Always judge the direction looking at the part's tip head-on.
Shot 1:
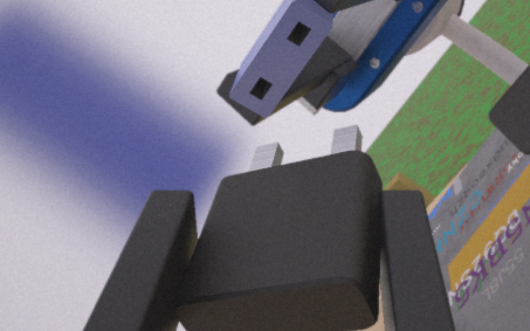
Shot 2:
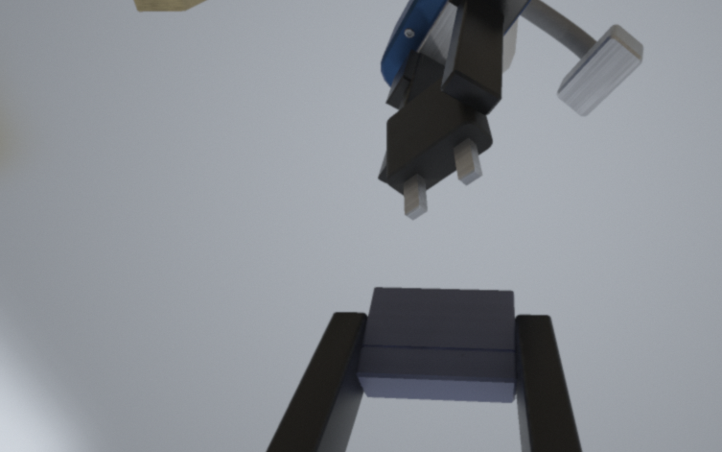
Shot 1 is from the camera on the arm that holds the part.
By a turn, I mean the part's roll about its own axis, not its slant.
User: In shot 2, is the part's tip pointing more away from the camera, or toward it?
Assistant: toward
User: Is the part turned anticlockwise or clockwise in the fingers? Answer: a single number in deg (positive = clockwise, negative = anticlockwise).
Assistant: 20.2
